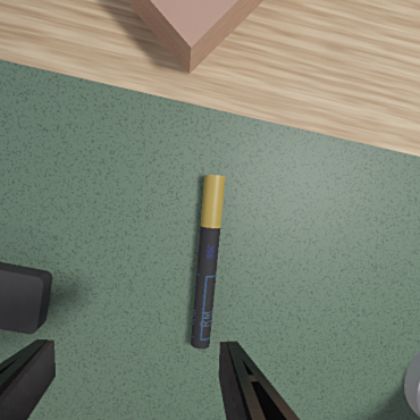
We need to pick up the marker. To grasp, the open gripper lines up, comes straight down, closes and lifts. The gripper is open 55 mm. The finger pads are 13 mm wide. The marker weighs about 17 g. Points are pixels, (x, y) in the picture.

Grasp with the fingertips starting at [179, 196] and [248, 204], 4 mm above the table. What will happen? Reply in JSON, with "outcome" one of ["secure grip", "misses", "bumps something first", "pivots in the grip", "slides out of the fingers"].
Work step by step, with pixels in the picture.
Way in: clear.
The fingers overlap it by 12 mm from their tips.
Width at the pads: 16 mm
Once gripped, the pads press on it head-on.
Weight: about 17 g
Center of mass: [207, 262], 50 mm horizontally from the middle of where it's gripped
The pads can hold that.
Answer: {"outcome": "secure grip"}
